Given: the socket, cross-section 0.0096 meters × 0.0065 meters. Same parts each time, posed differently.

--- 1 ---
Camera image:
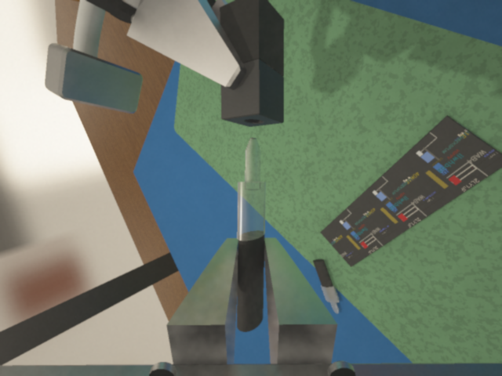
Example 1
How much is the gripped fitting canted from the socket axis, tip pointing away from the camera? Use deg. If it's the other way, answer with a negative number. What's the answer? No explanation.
+2
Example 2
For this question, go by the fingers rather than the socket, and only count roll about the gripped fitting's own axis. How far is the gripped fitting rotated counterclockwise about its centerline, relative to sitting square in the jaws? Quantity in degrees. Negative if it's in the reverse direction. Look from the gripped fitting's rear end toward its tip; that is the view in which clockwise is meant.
+22
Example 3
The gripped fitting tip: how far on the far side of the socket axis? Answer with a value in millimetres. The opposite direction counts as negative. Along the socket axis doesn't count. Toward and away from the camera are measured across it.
+0.1
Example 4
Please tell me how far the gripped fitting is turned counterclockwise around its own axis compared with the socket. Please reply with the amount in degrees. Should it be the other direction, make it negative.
-11
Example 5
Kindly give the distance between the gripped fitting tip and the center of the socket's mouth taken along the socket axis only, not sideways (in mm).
6.7

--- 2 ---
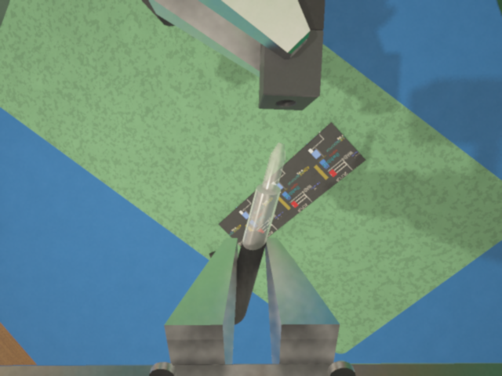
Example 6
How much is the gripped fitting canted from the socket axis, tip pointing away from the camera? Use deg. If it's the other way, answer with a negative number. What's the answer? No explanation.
-7
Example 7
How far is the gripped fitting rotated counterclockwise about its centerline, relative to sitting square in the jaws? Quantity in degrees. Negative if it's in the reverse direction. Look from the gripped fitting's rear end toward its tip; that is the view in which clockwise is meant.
+16
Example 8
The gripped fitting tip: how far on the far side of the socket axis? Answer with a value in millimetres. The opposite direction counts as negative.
+6.2
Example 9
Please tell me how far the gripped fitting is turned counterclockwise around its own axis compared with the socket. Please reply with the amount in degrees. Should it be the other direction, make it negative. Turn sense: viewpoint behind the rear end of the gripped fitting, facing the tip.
+17
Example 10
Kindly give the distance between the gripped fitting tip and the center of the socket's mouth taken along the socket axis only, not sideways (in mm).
12.8
